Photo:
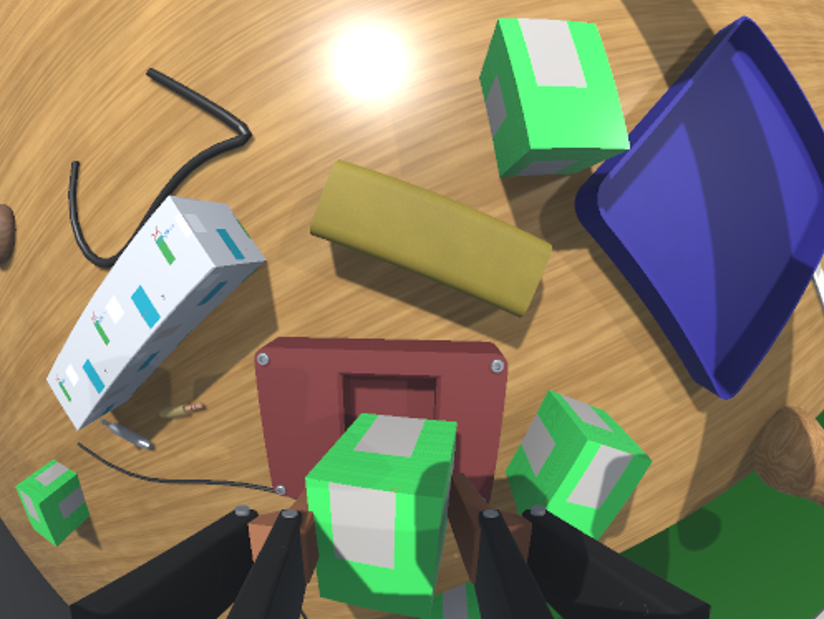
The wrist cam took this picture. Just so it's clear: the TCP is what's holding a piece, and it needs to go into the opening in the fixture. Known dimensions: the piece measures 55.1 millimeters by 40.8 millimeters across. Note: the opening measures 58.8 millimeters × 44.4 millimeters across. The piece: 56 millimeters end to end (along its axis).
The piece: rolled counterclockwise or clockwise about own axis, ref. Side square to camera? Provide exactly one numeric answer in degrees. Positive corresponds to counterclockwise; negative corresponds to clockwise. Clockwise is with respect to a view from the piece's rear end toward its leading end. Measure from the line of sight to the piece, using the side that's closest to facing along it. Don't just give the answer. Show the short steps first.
Across its leading end, its midline runs from (362, 468) to (452, 479)
Square to the camera, that would run from (364, 457) to (449, 489)
So it's rolled about 17° counterclockwise
Final answer: +17
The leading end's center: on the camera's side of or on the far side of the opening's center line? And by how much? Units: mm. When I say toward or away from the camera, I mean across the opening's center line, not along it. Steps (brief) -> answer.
Leading end at (406, 474), opening at (388, 434)
Gap along the axis ≈ 21.3 mm
Pushed straight in, it lands at (408, 450)
Its miss has a component of 12.6 px away from the camera
Scale that way ≈ 1.74 px/mm
Offset = 12.6 / 1.74 = 7.2 mm
Final answer: 7.2 mm to the far side
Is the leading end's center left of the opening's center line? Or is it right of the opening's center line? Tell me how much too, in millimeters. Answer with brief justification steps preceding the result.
Leading end at (406, 474), opening at (388, 434)
Gap along the axis ≈ 21.3 mm
Pushed straight in, it lands at (408, 450)
Its miss has a component of 22.2 px right
Scale that way ≈ 2.03 px/mm
Offset = 22.2 / 2.03 = 10.9 mm
Final answer: 10.9 mm right
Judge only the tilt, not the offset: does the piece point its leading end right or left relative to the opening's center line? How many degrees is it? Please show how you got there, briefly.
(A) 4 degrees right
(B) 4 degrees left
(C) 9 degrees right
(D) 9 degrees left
Leading end at (406, 474)
50 mm back along its center line: (376, 545)
If it were straight, that would be at (398, 555)
The difference has a component of 22.9 px left
At about 3.0 px/mm, that's 22.9 / 3.0 = 7.6 mm
Its rear end leans asin(7.6 / 50) = 9° that way, so its leading end points right
Final answer: C
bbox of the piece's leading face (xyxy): [362, 412, 457, 527]
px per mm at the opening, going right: 2.0
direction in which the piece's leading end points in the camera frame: [0.23, -0.19, 0.95]
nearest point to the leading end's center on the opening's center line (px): (383, 457)
